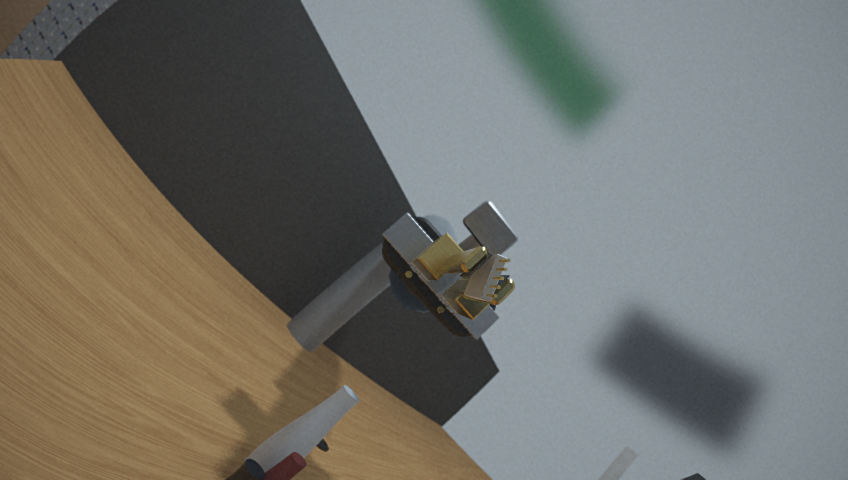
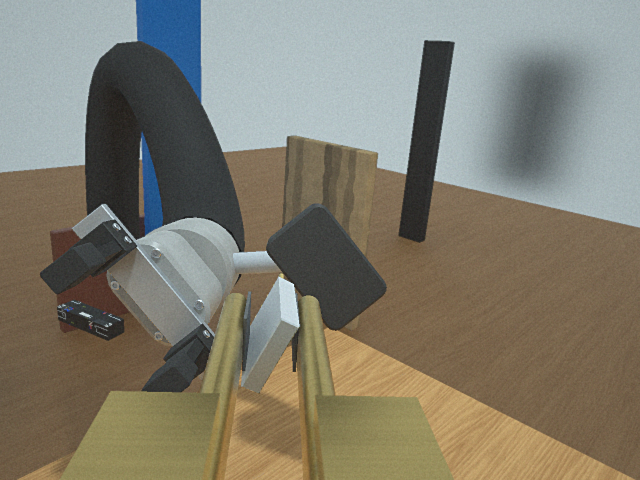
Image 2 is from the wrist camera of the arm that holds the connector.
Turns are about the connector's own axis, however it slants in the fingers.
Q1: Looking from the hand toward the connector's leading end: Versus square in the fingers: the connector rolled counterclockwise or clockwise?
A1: Clockwise
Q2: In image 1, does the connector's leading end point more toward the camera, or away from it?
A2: Toward
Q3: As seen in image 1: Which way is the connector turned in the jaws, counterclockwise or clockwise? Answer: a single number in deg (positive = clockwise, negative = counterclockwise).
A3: -25.8
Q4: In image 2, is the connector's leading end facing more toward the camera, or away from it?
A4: Away
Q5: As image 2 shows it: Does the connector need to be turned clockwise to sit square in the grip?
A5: No
